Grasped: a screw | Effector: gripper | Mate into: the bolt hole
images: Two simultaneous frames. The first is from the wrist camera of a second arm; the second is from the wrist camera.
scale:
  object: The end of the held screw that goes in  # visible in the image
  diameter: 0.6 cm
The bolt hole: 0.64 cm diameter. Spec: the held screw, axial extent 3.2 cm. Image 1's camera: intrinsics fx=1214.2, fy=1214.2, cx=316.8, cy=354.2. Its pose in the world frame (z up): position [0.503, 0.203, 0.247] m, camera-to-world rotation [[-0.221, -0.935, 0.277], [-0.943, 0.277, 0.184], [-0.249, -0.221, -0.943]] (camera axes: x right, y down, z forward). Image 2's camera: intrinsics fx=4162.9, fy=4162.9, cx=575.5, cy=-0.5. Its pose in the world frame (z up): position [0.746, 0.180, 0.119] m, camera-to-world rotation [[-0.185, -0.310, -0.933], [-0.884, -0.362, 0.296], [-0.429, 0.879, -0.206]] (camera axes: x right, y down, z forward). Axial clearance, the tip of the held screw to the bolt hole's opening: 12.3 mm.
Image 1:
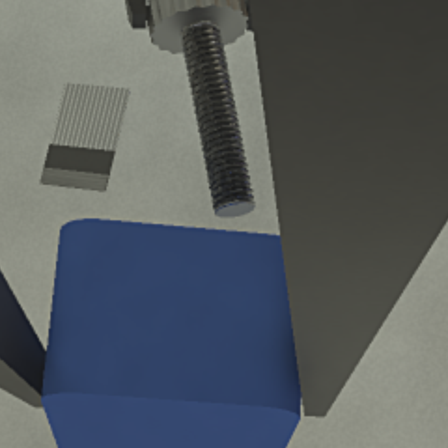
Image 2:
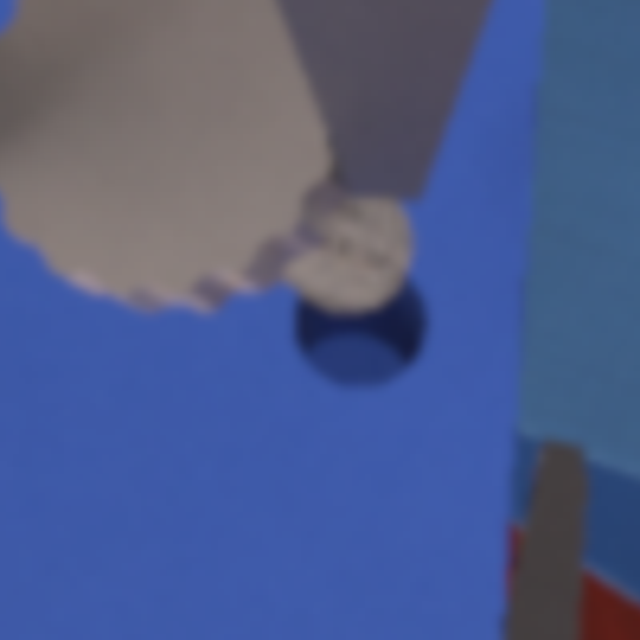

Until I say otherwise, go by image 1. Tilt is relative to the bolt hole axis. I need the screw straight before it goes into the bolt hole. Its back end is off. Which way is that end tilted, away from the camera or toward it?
Toward the camera.
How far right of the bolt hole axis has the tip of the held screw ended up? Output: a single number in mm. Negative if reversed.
-0.8
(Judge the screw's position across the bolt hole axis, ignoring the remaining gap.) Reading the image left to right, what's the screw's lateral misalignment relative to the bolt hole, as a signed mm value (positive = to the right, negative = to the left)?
-0.8 mm
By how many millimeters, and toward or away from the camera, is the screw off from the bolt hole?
0.9 mm away from the camera.
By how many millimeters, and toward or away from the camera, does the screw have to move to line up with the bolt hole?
0.9 mm toward the camera.
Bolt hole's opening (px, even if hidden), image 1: (235, 292)
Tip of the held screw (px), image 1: (235, 210)
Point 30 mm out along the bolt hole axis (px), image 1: (248, 94)
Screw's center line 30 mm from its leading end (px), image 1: (196, 14)
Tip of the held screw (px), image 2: (350, 247)
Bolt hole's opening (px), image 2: (360, 322)
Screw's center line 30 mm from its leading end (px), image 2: (168, 116)
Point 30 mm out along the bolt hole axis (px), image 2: (378, 178)
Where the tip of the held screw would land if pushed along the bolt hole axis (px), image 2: (345, 302)
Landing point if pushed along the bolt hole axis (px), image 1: (229, 294)
